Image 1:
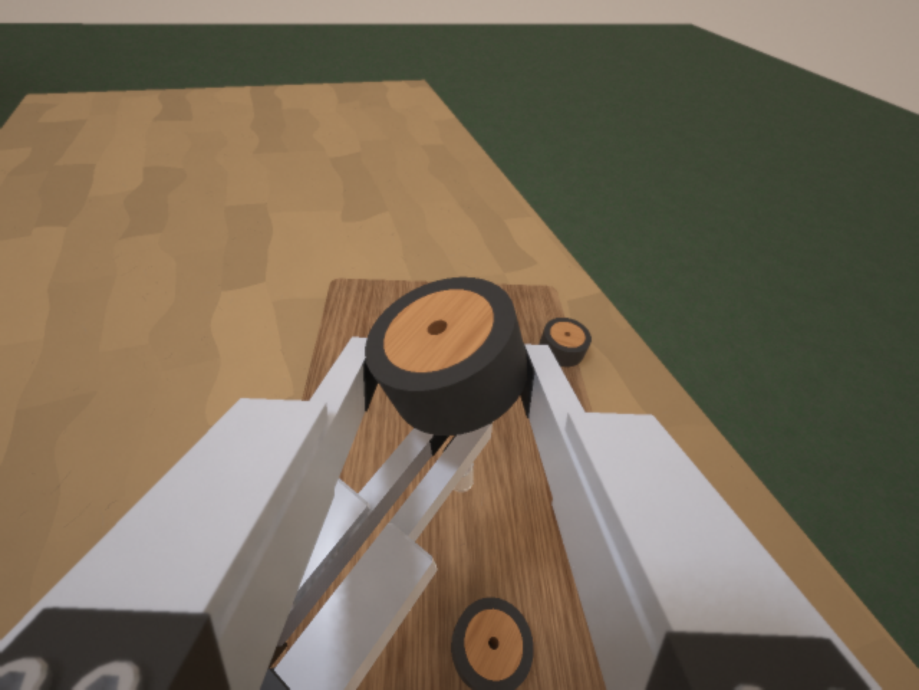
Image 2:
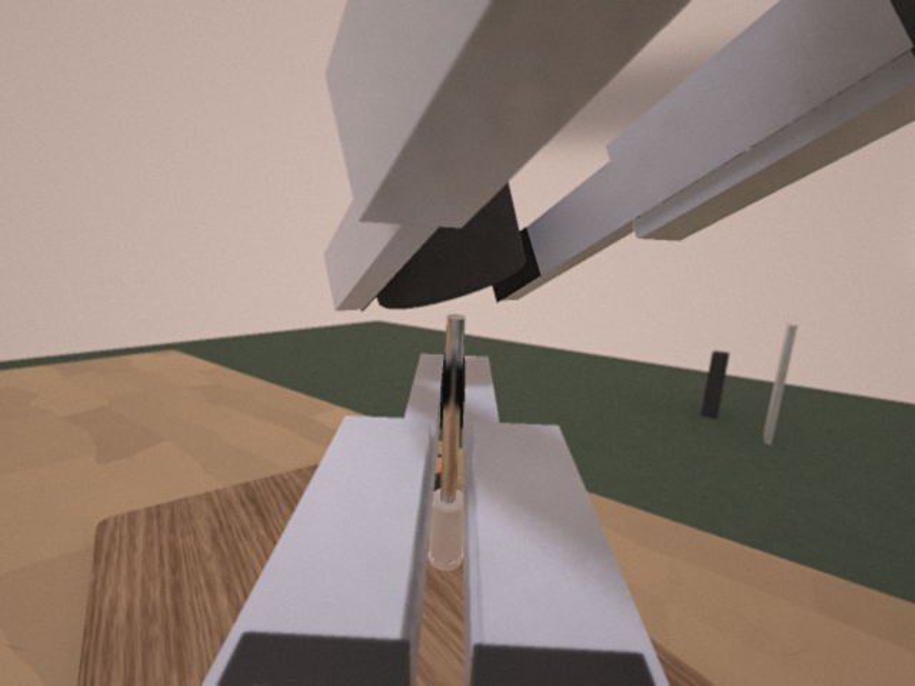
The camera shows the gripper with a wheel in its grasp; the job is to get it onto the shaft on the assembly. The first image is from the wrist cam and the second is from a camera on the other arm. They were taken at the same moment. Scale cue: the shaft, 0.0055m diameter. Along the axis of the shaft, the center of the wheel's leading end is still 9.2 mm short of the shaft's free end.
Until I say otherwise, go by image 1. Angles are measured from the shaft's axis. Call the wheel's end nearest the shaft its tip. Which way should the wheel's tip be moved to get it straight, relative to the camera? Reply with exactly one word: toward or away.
away
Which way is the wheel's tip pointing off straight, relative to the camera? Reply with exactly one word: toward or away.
toward
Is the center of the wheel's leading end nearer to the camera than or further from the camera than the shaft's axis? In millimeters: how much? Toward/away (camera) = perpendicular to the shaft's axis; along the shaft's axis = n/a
further, 4 mm
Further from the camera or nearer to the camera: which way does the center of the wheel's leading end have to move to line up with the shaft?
nearer
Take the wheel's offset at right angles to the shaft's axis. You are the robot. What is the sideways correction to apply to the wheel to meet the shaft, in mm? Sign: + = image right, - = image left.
-1 mm
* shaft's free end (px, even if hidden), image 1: (456, 401)
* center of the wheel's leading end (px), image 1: (459, 376)
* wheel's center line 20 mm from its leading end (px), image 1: (439, 332)
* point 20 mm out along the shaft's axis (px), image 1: (454, 371)
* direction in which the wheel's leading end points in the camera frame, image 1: [0.29, 0.66, 0.69]
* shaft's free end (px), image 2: (456, 316)
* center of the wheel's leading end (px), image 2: (451, 281)
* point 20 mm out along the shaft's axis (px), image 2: (459, 245)
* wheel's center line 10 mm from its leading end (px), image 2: (441, 248)
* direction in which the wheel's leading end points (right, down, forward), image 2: [0.28, 0.89, 0.35]
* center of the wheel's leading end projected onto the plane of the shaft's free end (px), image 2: (450, 312)
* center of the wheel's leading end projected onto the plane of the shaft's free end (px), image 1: (459, 389)
